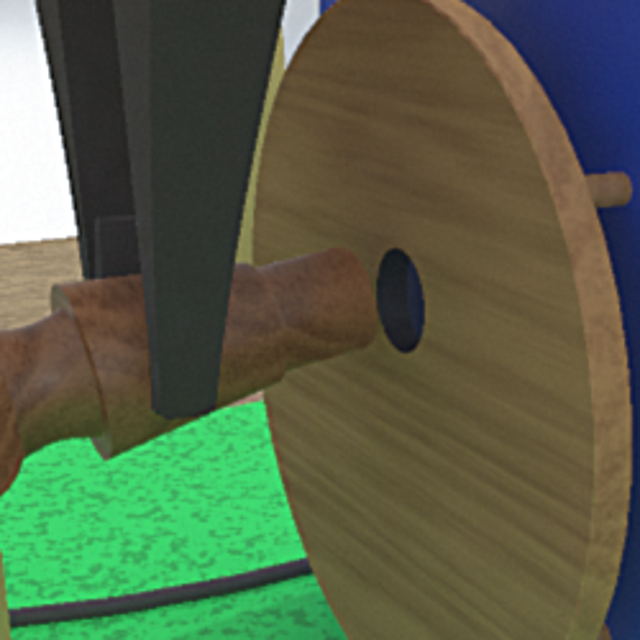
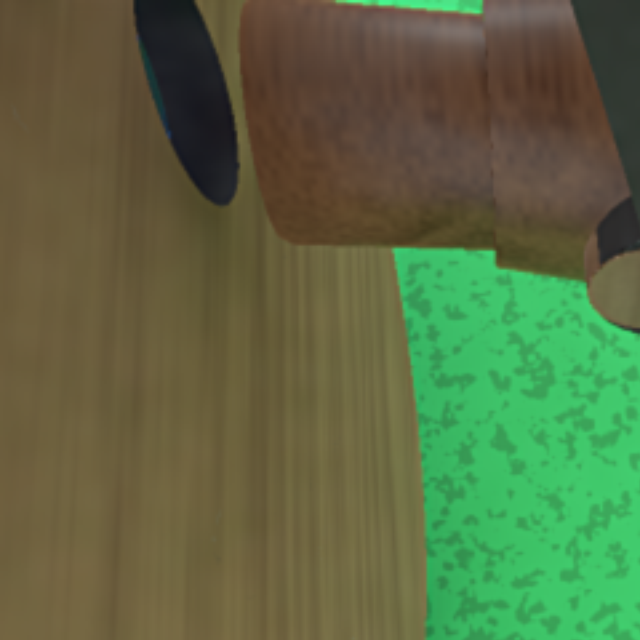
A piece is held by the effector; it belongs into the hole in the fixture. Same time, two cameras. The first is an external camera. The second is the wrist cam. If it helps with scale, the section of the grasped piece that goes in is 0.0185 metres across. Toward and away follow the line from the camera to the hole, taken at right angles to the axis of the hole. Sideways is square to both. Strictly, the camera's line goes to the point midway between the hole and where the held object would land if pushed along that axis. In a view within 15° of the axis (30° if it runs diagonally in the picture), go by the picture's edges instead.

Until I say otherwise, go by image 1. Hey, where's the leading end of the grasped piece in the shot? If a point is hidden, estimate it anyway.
(354, 296)
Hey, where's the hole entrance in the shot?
(399, 300)
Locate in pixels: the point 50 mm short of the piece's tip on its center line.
(75, 374)
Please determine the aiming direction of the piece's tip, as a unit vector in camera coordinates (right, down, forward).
[0.87, -0.28, 0.41]
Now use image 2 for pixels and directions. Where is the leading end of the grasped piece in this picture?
(267, 125)
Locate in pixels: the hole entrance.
(192, 86)
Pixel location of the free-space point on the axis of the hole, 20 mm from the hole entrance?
(430, 73)
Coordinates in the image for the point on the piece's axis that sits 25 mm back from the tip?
(567, 142)
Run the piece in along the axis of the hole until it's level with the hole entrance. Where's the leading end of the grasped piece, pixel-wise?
(188, 130)
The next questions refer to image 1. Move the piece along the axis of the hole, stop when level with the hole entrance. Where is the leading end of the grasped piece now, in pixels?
(387, 292)
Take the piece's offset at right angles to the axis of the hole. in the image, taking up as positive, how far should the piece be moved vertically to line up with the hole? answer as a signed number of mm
-1.7 mm
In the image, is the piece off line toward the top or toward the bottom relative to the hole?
Toward the top
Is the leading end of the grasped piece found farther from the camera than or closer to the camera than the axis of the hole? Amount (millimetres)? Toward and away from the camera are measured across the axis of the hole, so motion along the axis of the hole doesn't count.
farther, 4.7 mm
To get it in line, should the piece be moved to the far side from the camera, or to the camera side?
To the camera side, 4.7 mm.
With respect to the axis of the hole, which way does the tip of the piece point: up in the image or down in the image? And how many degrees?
up, 8°
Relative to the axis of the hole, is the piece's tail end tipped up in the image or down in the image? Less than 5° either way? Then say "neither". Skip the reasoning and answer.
down
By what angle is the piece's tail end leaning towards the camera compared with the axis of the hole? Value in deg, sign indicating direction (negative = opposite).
-2
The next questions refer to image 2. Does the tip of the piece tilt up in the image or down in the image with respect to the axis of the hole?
up
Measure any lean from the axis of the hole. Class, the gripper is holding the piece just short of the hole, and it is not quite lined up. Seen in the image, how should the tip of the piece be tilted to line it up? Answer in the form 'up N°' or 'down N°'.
down 6°
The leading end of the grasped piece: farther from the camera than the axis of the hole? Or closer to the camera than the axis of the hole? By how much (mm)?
closer, 3.8 mm
